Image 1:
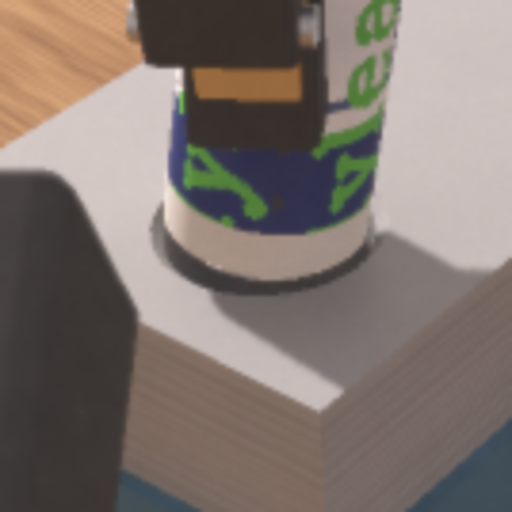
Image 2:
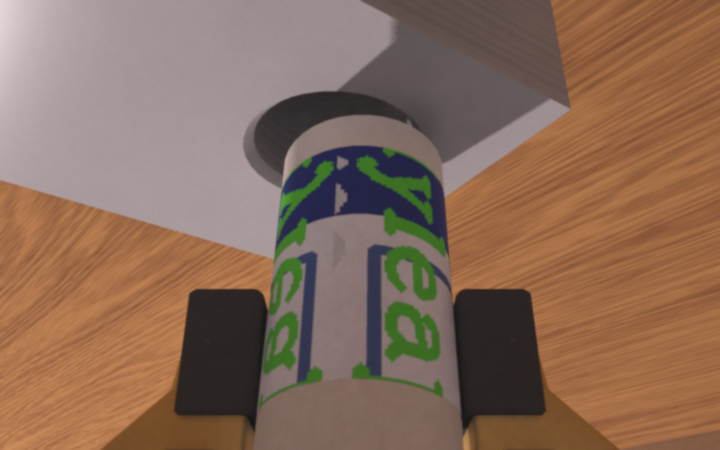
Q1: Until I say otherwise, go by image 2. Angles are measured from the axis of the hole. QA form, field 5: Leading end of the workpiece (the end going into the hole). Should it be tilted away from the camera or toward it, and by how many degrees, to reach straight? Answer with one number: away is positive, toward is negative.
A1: -8°
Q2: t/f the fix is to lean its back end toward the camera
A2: false
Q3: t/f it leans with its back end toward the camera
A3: true
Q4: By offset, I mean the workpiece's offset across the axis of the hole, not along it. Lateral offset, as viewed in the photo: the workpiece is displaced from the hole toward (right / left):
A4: Right
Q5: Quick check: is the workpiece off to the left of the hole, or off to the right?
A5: It's off to the right.
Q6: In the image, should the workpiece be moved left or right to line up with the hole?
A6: Left
